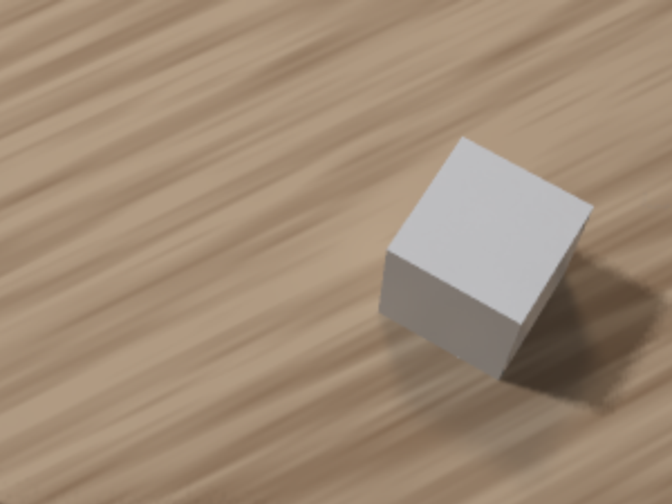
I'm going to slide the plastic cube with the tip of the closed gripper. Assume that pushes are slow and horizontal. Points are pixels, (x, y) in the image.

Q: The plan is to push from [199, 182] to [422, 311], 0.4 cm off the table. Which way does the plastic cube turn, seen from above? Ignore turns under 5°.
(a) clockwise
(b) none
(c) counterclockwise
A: c
